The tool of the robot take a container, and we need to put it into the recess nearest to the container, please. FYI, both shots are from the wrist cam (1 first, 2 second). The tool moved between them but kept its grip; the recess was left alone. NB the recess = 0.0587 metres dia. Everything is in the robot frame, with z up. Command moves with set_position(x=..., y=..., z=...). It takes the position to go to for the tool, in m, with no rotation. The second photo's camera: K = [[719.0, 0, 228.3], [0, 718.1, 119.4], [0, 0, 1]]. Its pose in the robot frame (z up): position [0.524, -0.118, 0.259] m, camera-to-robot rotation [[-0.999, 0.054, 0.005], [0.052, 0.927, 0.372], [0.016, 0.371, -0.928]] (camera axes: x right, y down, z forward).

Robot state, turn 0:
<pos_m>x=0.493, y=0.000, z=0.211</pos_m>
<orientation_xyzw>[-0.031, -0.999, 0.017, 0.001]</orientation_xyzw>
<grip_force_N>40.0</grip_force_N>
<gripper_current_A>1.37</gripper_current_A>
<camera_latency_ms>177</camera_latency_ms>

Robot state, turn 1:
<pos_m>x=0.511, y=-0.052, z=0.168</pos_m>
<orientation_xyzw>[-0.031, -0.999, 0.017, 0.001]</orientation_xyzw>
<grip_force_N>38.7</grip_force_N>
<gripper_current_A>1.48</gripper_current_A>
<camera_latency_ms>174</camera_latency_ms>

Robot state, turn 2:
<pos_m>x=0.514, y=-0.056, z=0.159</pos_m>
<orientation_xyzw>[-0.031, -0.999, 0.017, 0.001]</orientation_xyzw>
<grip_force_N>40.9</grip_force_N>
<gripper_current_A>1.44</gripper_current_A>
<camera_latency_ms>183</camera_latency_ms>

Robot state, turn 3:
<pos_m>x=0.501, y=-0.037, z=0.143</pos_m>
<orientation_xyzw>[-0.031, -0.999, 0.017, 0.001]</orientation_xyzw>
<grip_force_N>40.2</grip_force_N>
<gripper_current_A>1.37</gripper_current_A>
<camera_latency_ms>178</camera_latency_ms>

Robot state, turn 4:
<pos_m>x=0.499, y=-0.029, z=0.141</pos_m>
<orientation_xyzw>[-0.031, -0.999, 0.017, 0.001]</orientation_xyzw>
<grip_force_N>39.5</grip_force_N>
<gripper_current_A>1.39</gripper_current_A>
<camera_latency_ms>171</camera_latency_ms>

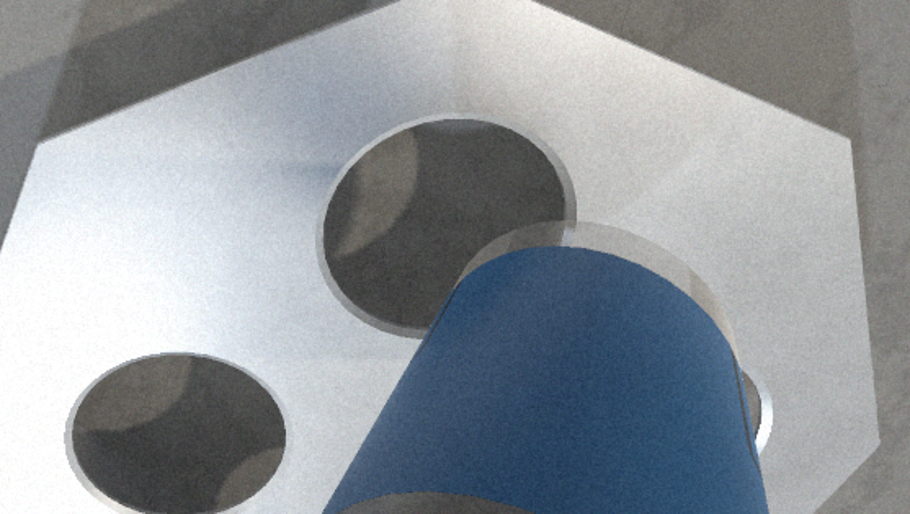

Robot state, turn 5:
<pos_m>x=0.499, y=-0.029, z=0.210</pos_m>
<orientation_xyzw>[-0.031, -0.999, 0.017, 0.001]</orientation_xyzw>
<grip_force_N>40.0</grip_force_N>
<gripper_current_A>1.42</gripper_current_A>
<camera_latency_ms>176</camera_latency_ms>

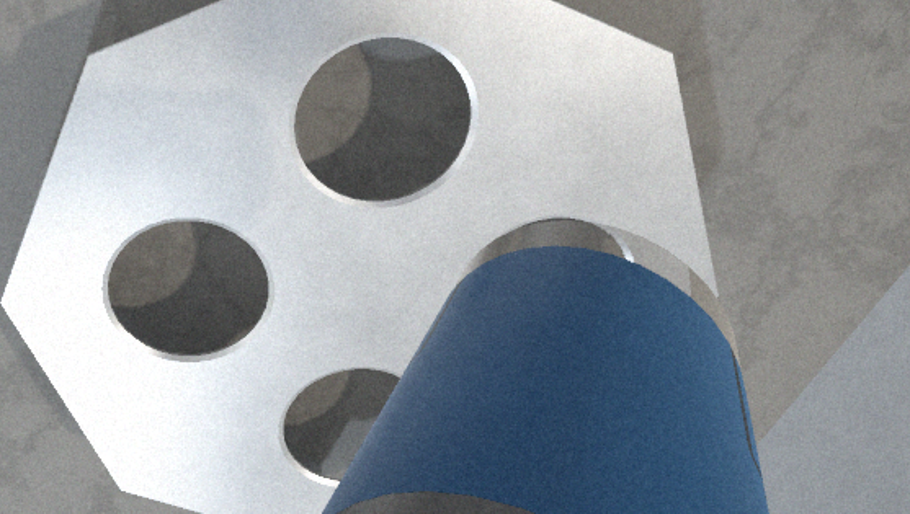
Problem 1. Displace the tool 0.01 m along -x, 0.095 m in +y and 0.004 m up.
set_position(x=0.489, y=0.066, z=0.214)
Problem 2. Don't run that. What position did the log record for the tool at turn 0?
x=0.493, y=0.000, z=0.211
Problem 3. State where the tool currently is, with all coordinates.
x=0.499, y=-0.029, z=0.210
